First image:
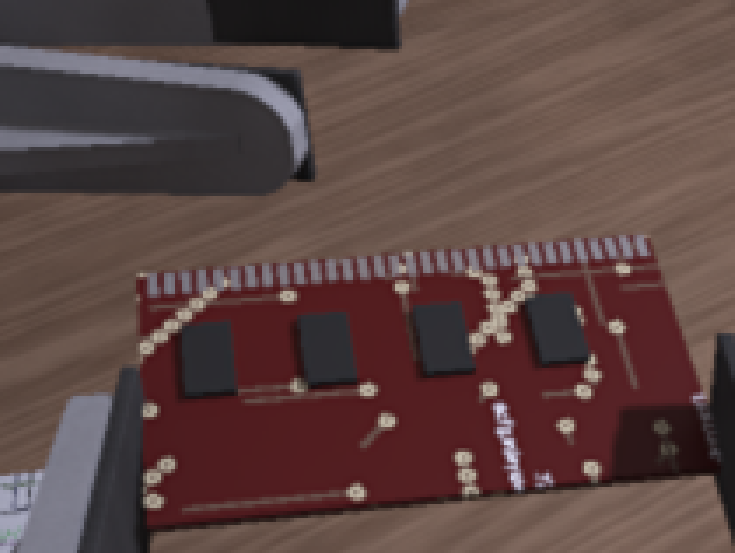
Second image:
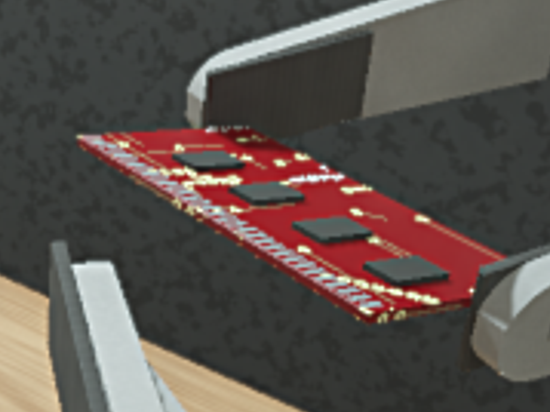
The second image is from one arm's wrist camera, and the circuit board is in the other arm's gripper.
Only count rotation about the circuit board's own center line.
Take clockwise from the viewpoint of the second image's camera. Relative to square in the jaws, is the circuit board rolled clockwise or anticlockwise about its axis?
Anticlockwise

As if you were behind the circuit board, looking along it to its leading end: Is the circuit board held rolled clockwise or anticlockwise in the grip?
Clockwise

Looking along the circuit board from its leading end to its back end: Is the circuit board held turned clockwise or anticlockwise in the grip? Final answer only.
Anticlockwise
